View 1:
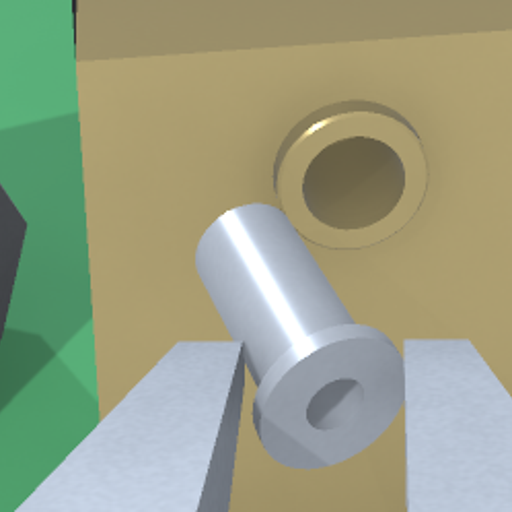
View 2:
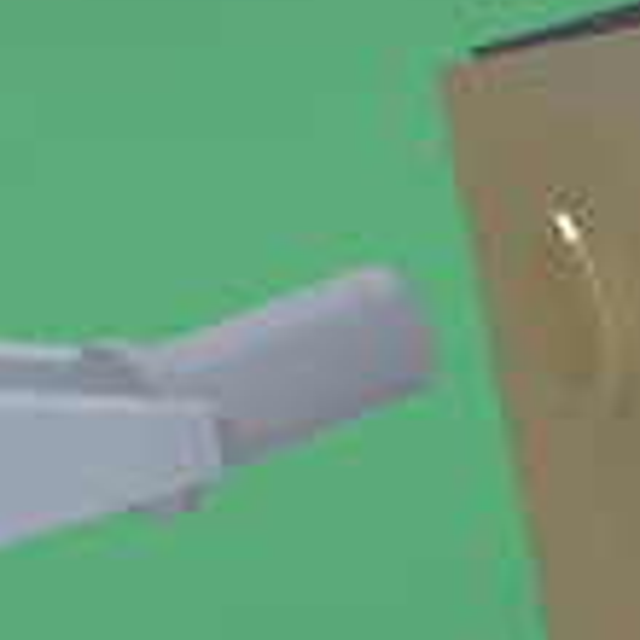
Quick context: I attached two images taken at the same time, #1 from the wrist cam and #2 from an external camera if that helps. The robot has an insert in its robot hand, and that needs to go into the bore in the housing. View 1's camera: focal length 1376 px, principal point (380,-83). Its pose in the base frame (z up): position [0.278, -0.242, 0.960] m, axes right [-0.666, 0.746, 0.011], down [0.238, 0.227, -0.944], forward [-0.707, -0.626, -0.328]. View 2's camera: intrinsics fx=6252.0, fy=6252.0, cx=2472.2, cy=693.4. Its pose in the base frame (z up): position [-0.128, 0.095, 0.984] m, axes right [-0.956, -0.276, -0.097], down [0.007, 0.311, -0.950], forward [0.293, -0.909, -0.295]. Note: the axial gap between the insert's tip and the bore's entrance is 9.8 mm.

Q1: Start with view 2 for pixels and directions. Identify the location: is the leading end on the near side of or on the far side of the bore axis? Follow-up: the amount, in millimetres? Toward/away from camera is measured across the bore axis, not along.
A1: 14 mm to the far side
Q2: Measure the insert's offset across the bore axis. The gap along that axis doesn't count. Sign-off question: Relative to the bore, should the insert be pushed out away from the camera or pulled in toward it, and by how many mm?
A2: In toward the camera, 14 mm
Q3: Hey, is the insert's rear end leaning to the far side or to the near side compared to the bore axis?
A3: Near side
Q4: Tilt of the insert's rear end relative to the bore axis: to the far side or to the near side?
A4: Near side
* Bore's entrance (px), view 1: (354,183)
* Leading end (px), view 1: (244,247)
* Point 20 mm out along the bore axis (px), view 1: (388,280)
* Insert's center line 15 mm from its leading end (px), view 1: (295,335)
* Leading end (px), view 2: (393,328)
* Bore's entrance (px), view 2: (564,314)
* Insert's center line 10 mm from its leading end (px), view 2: (290,370)
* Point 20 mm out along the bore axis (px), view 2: (325,369)
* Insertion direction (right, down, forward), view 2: [0.79, -0.25, 0.55]
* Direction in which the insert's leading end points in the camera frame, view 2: [0.62, -0.38, 0.69]
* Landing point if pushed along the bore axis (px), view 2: (506,303)
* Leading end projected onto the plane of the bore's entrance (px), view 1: (235,201)
